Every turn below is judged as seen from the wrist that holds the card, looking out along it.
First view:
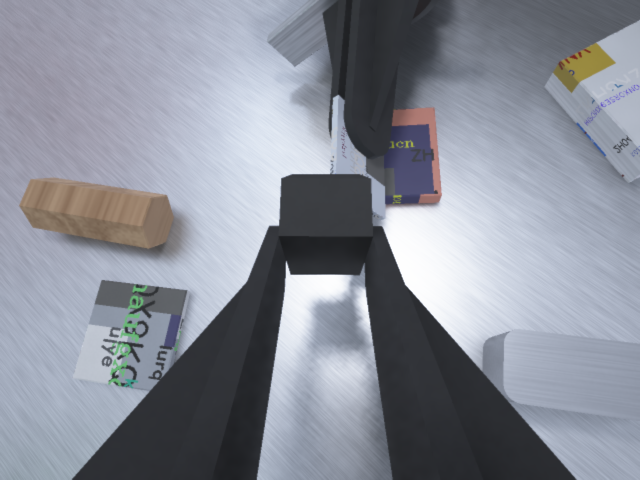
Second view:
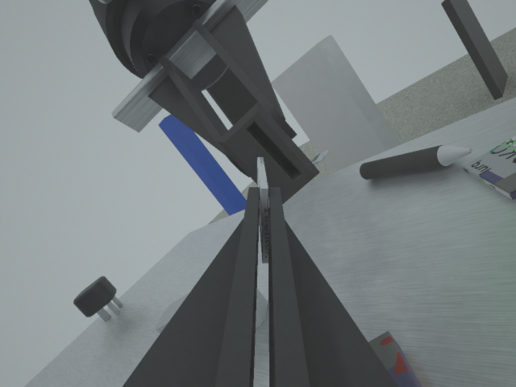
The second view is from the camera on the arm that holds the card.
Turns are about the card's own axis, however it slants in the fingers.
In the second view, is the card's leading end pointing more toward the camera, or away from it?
Away
